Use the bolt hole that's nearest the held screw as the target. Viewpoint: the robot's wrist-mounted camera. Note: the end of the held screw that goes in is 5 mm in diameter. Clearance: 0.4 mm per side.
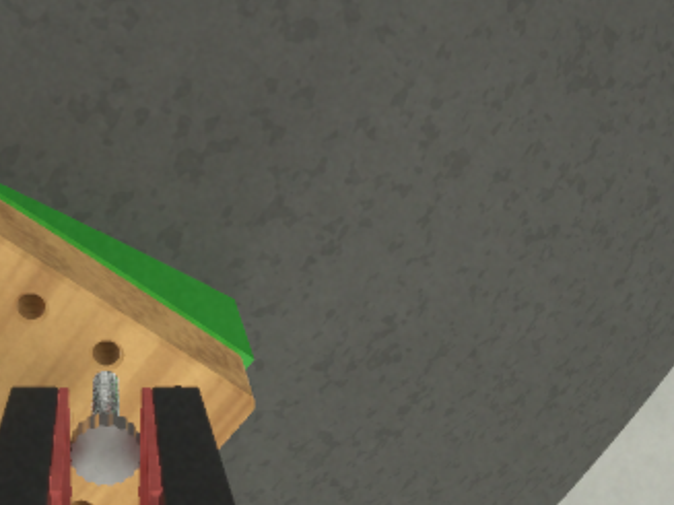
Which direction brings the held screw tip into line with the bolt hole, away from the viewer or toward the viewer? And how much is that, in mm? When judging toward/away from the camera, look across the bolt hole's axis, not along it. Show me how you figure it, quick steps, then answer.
Tip at (105, 381), bolt hole at (106, 355)
Gap along the axis ≈ 11.7 mm
Pushed straight in, it lands at (106, 353)
Its miss has a component of 1.5 px toward the viewer
Scale that way ≈ 4.38 px/mm
Offset = 1.5 / 4.38 = 0.3 mm
=> 0.3 mm away
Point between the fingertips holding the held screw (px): (105, 442)
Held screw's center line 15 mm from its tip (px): (105, 422)
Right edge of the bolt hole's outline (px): (120, 355)
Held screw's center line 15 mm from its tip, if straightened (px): (104, 422)
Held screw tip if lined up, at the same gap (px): (105, 382)
